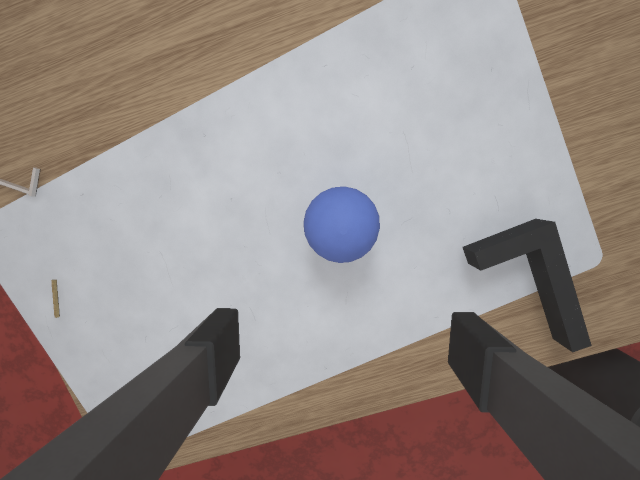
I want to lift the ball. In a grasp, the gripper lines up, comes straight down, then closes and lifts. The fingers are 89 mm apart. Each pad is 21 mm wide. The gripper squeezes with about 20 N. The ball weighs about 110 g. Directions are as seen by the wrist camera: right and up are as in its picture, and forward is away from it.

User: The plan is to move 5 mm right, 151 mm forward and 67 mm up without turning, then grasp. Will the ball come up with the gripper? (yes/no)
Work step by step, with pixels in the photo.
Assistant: Open fingertips: (287, 210) and (385, 211)
Their height above the table: 36 mm
Way in: clear.
The fingers overlap it by 34 mm from their tips.
Width at the pads: 69 mm
Once gripped, the pads press on it about 10° from head-on.
Weight: about 110 g
Center of mass: (341, 224), 13 mm horizontally from the middle of where it's gripped
The pads can hold that.
Answer: yes
